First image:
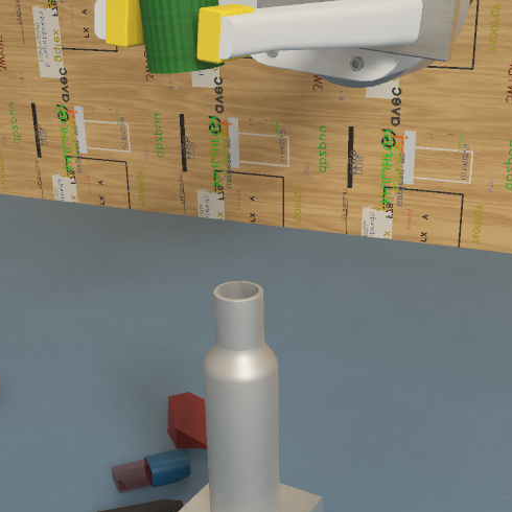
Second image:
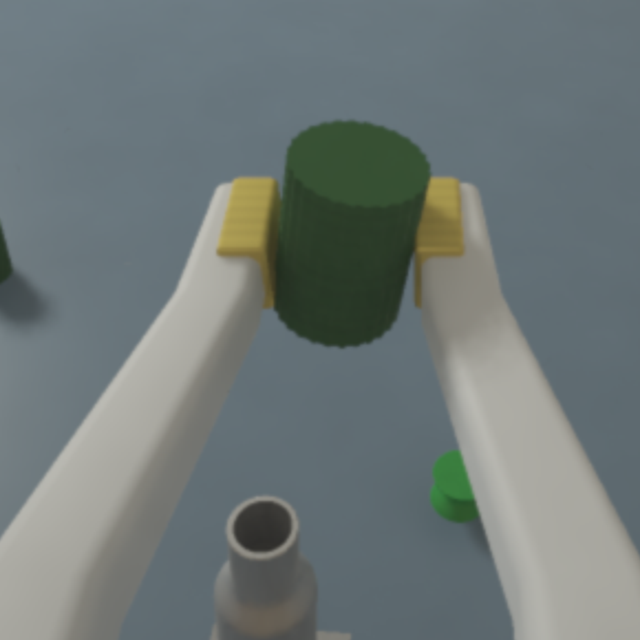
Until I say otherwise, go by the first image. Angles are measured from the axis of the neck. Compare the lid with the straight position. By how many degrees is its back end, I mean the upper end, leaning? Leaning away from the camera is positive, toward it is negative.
+4°

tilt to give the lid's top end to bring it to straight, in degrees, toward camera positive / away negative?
+4°

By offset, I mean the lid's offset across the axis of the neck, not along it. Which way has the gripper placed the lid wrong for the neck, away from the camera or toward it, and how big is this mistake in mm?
Away from the camera, 6 mm.

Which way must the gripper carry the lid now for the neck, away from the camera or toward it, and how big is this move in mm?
Toward the camera, 6 mm.

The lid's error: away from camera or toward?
Away from the camera.

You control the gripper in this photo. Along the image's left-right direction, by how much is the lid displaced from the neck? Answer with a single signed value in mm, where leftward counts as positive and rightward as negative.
+12 mm

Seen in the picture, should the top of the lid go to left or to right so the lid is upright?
right

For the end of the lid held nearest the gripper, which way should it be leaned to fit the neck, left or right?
right

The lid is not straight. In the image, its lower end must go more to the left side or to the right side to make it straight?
left
